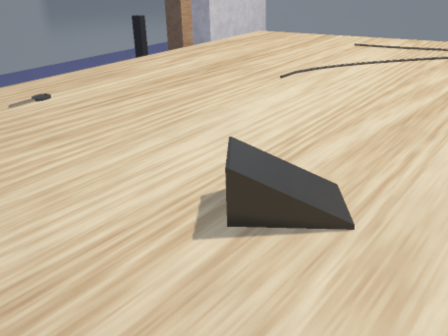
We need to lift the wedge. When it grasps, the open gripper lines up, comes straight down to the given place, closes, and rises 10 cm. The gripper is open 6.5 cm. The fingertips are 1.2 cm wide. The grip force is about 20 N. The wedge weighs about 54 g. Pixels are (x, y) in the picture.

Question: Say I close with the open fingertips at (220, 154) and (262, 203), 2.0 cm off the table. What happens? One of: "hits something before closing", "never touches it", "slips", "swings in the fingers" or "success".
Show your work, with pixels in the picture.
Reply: Way in: clear.
The fingers overlap it by 1.6 cm from their tips.
Width at the pads: 4.9 cm
Once gripped, the pads press on it about 10° from head-on.
Weight: about 54 g
Center of mass: (269, 187), 1.8 cm horizontally from the middle of where it's gripped
The pads can hold that.
Answer: success
